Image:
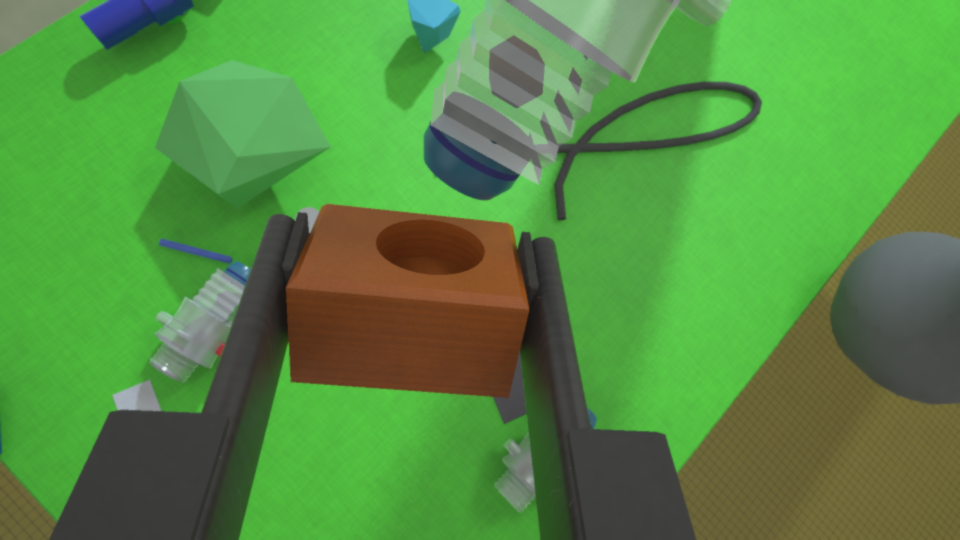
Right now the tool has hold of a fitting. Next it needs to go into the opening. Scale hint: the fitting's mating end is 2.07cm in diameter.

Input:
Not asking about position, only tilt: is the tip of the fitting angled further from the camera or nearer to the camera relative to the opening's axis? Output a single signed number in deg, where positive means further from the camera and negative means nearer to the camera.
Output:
0
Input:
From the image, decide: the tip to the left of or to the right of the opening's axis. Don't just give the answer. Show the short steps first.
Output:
Tip at [459, 175], opening at [431, 245]
Gap along the axis ≈ 14.0 mm
Pushed straight in, it lands at [451, 234]
Its miss has a component of 19.0 px to the right
Scale that way ≈ 4.67 px/mm
Offset = 19.0 / 4.67 = 4.1 mm
Final answer: right
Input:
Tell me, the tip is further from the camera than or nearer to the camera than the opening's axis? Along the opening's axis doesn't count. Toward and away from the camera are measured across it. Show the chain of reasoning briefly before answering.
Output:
Tip at [459, 175], opening at [431, 245]
Gap along the axis ≈ 14.0 mm
Pushed straight in, it lands at [451, 234]
Its miss has a component of 13.3 px further from the camera
Scale that way ≈ 2.27 px/mm
Offset = 13.3 / 2.27 = 5.9 mm
Final answer: further
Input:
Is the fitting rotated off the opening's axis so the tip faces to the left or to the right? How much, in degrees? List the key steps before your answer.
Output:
Tip at [459, 175]
30 mm back along its center line: [540, 42]
If it were straight, that would be at [479, 19]
The difference has a component of 64.0 px to the right
At about 5.53 px/mm, that's 64.0 / 5.53 = 11.6 mm
Its tail end leans asin(11.6 / 30) = 23° that way, so its tip points to the left
Final answer: left, 23°
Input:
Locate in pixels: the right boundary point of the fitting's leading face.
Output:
[493, 194]
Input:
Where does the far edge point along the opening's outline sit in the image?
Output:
[434, 220]
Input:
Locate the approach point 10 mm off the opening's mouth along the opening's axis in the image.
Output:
[435, 202]
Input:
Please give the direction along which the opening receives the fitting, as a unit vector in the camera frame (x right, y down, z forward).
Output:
[-0.14, 0.84, 0.52]
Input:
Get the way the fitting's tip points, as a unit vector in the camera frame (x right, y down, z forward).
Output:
[-0.51, 0.73, 0.45]
